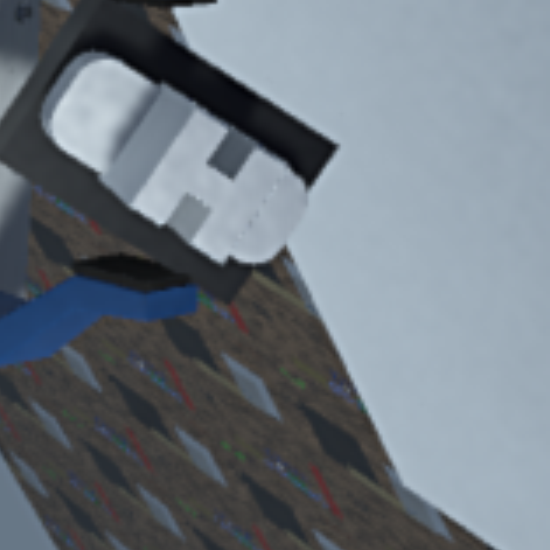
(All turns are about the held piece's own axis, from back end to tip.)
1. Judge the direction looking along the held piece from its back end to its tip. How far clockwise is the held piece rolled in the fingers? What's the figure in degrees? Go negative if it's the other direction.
-31
